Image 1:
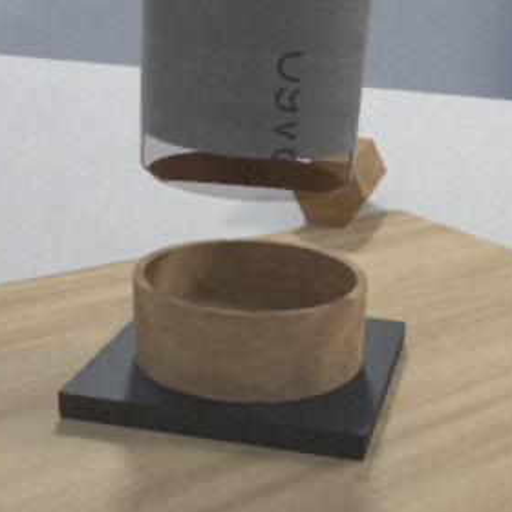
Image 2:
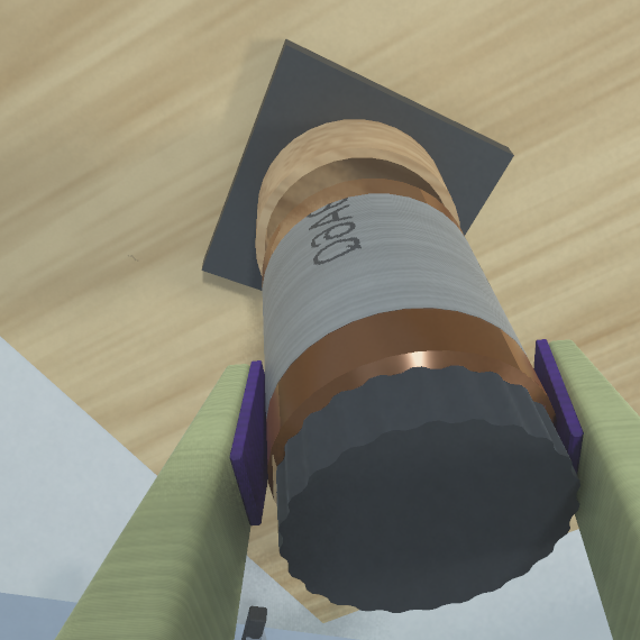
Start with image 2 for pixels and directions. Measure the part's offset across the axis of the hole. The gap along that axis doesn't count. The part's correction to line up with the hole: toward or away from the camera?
Away
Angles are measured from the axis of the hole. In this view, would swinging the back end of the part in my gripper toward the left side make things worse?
No
